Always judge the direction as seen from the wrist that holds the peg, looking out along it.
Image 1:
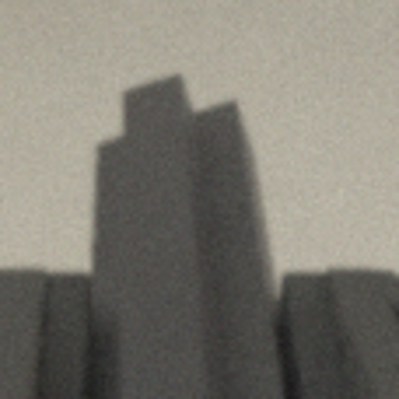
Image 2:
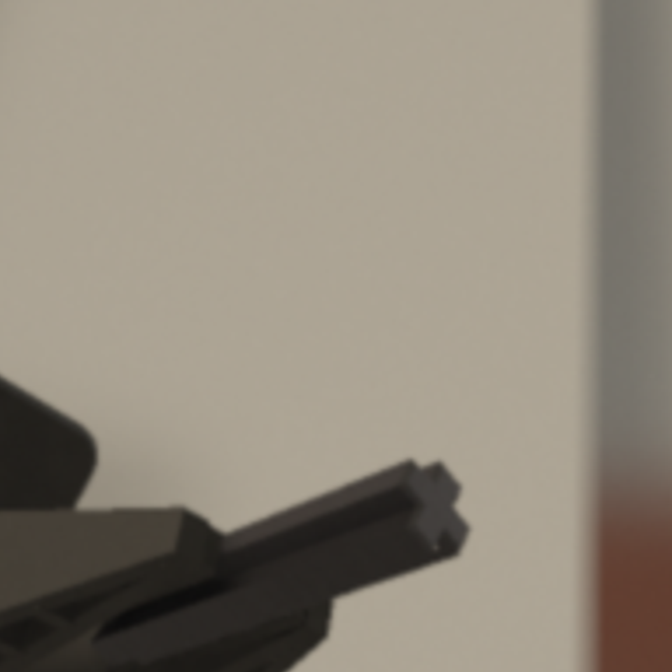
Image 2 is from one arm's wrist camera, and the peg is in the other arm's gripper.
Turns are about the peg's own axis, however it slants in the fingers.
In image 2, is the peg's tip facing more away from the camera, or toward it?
toward

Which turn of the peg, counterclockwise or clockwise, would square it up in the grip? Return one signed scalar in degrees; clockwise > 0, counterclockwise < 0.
19

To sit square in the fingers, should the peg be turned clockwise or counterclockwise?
clockwise
